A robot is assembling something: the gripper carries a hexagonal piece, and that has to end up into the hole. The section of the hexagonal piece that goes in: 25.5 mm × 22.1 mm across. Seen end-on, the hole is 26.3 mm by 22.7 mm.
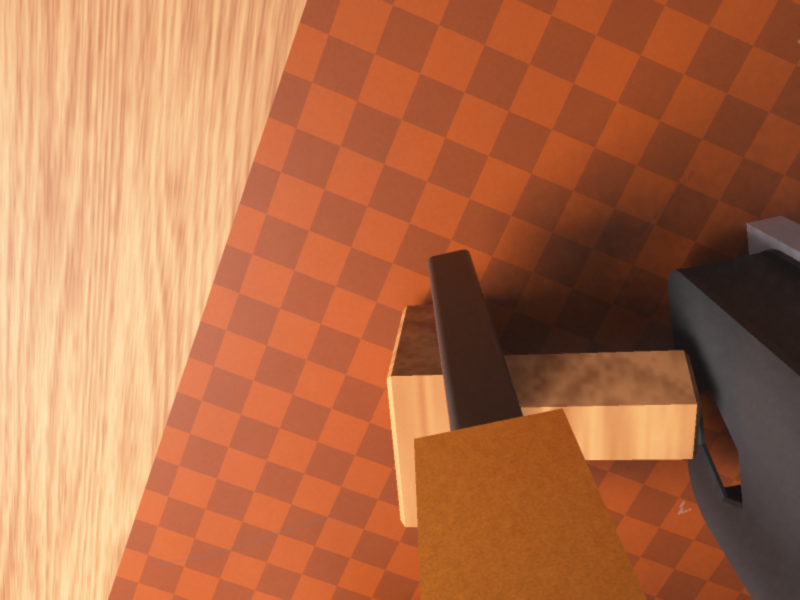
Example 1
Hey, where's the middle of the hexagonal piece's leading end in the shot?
x=685, y=403
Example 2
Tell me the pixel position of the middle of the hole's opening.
x=715, y=447
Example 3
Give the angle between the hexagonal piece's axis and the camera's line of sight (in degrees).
75
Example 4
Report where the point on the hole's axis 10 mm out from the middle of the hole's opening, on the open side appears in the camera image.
x=668, y=456
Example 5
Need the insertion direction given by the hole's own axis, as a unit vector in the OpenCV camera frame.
[0.97, -0.21, -0.10]
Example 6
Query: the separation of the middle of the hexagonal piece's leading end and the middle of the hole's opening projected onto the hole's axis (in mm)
4.5
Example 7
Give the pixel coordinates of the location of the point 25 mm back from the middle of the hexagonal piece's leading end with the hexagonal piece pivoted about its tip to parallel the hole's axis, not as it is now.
x=569, y=426
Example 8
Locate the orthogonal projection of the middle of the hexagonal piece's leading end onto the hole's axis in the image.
x=694, y=451
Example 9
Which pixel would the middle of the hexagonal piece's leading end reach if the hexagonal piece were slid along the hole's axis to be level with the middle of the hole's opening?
x=707, y=399
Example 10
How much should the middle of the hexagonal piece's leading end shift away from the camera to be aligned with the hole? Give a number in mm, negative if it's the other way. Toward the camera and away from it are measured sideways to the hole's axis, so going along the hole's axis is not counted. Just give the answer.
4.0
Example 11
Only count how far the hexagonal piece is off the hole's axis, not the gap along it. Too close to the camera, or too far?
Too close.
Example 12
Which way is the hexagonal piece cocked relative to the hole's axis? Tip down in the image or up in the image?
down
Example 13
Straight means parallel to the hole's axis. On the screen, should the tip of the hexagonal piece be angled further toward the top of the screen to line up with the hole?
Yes
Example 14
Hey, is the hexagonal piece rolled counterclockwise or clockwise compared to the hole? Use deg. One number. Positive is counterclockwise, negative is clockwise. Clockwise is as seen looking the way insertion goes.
-1
